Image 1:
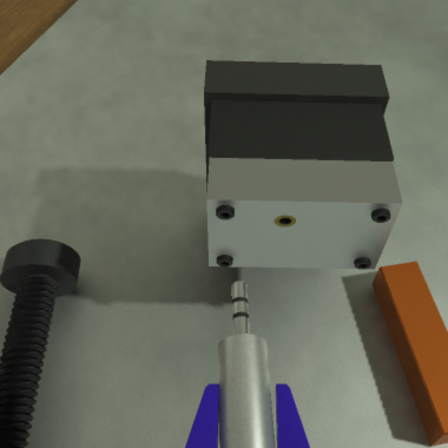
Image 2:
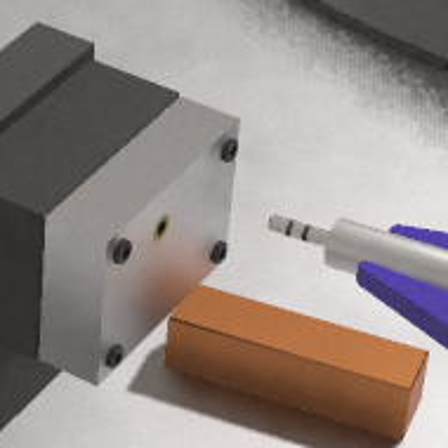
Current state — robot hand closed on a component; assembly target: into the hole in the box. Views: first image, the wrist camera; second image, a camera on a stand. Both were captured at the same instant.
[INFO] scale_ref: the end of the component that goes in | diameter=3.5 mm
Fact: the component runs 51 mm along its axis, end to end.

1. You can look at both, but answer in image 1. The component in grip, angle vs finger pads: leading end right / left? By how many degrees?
Left, 3°
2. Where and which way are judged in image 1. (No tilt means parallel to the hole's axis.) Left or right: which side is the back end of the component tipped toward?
Right
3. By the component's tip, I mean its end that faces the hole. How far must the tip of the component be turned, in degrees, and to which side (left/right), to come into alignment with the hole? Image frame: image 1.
4 degrees, right
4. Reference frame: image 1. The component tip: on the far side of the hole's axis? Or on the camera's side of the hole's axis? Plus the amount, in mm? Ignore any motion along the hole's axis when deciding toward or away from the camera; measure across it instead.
Camera's side, 26 mm
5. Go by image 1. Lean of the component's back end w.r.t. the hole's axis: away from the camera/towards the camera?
Towards
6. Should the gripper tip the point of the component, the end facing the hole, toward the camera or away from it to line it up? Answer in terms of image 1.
Toward the camera
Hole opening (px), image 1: x=285, y=221
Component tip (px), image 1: x=239, y=283
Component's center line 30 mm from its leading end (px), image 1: x=246, y=430
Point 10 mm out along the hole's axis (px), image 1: x=286, y=250
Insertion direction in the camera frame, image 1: [0.00, -0.71, 0.71]
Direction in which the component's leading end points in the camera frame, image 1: [-0.06, -0.67, 0.74]
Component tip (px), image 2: x=270, y=221
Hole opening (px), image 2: x=161, y=228
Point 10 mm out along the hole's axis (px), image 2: x=200, y=244
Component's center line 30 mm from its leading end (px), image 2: x=409, y=265
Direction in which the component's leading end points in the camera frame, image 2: [-0.82, -0.26, 0.52]
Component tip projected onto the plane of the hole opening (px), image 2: x=134, y=166
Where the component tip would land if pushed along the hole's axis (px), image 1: x=240, y=169
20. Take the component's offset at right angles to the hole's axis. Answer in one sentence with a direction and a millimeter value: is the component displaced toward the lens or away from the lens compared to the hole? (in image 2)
It is displaced 27 mm toward the lens.
